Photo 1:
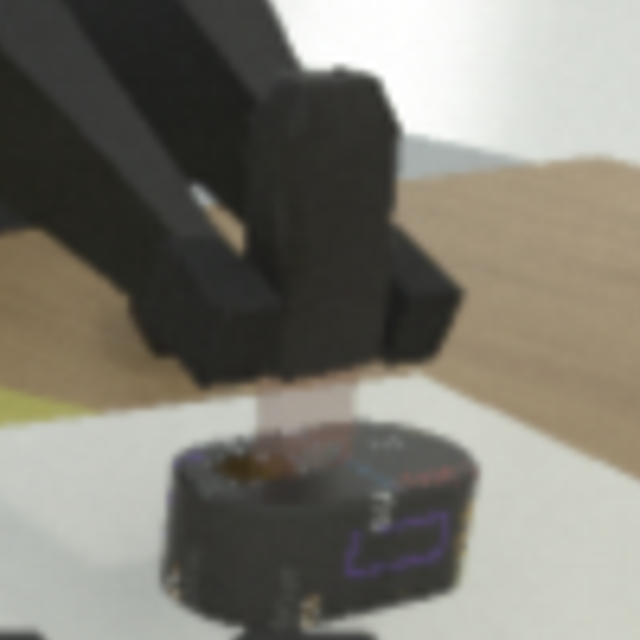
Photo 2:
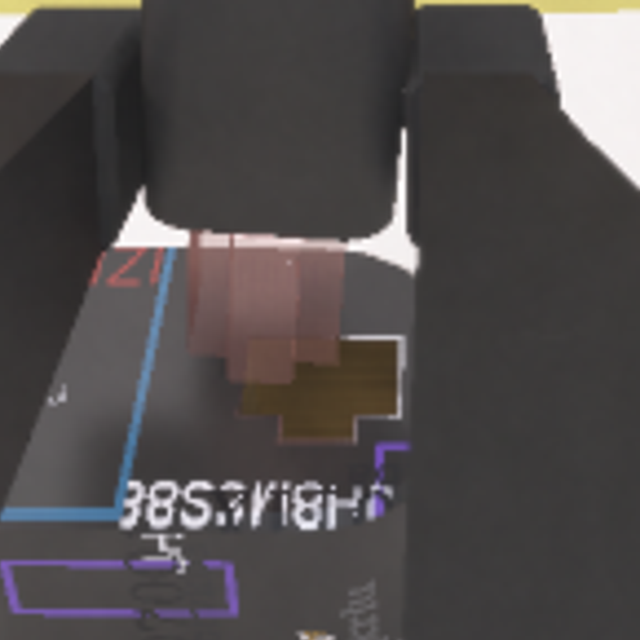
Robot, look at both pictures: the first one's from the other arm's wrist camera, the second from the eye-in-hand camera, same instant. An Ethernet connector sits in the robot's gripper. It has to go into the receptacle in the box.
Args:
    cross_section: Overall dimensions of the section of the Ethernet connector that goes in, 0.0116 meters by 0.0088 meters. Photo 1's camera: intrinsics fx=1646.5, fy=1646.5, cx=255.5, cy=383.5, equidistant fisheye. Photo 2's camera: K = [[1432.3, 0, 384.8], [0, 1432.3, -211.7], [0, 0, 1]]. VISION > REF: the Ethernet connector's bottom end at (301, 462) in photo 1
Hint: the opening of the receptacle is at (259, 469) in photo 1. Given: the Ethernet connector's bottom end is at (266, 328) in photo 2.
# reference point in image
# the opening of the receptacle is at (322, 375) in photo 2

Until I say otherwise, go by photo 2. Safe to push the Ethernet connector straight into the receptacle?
No. Swing the Ethernet connector's back end 6° left, pivoting on its lower end. Move the Ethernet connector 4.1 mm right and 3.8 mm to the near side. Then guide it straight in.
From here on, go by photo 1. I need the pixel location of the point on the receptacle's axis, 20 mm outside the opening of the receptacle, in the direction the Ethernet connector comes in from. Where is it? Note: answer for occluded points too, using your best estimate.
(275, 327)
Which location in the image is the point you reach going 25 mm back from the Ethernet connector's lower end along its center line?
(314, 287)
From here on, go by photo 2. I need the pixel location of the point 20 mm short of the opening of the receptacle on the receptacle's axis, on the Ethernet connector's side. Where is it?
(308, 186)
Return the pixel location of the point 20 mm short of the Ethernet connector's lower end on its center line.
(274, 132)
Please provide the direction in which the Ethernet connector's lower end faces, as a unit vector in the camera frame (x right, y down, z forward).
[-0.07, 0.89, 0.45]
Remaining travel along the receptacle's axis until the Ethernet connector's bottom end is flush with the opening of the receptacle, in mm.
1.6 mm
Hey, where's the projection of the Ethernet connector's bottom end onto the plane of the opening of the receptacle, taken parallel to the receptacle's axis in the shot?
(267, 342)
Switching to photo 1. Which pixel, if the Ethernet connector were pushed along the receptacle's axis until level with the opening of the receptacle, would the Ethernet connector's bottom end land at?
(300, 473)
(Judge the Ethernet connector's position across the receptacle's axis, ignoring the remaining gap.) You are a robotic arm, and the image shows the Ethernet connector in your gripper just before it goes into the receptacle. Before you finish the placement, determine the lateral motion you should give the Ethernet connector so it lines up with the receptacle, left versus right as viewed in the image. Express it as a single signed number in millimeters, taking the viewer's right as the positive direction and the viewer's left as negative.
-5.6 mm
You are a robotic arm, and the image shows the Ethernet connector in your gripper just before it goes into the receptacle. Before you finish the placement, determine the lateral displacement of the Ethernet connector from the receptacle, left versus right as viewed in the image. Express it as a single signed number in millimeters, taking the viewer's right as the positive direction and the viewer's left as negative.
+5.6 mm
